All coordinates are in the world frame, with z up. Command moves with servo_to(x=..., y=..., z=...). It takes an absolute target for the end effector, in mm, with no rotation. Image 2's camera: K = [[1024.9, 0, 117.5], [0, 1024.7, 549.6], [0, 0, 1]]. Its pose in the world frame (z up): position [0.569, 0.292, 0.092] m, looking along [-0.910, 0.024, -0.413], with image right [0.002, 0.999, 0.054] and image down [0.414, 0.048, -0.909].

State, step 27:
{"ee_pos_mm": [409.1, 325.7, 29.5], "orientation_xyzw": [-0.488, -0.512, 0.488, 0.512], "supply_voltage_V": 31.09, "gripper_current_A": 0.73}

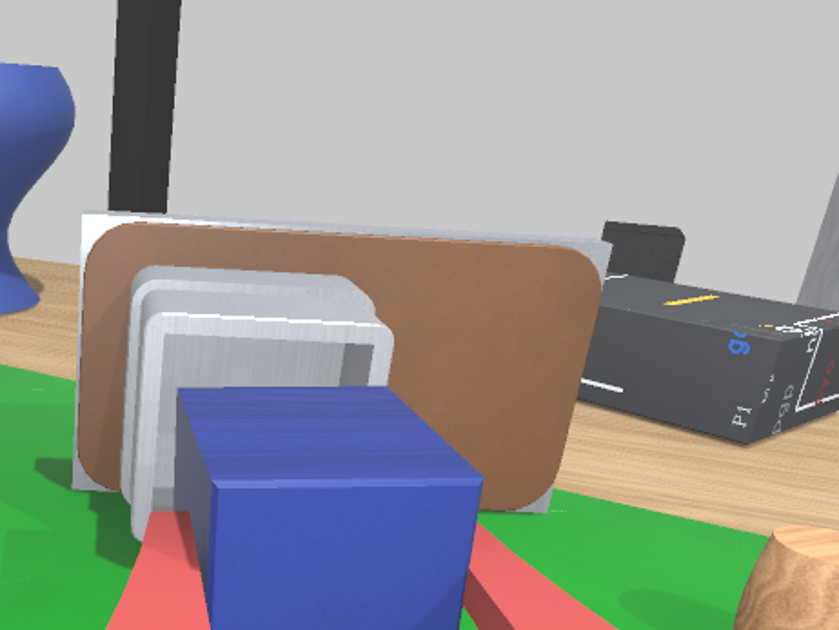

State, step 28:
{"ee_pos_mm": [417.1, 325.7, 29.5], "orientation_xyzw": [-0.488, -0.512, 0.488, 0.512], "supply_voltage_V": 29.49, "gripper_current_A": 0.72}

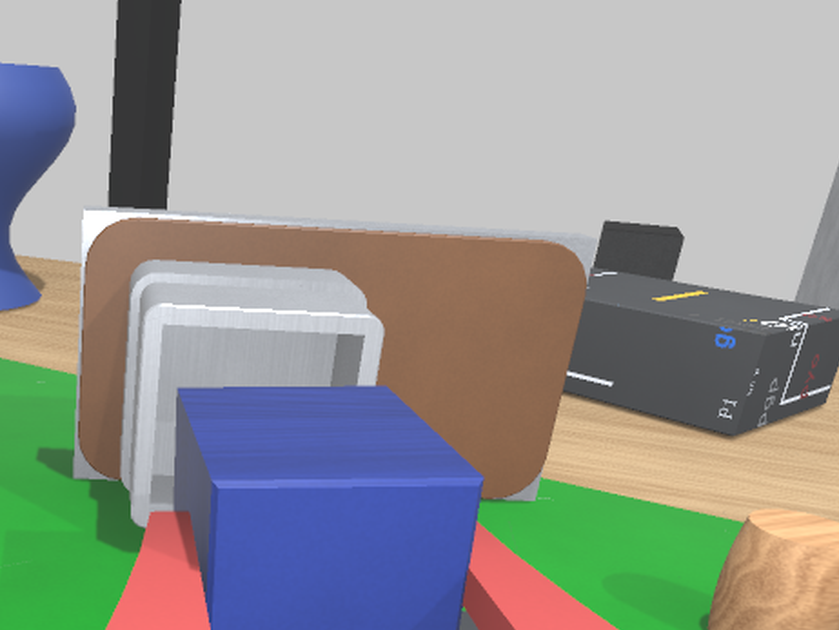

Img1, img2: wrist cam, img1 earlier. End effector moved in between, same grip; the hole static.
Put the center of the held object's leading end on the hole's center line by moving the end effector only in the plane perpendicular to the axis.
servo_to(x=417.1, y=324.7, z=32.2)
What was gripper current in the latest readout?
0.72 A
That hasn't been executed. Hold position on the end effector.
servo_to(x=417.1, y=325.7, z=29.5)
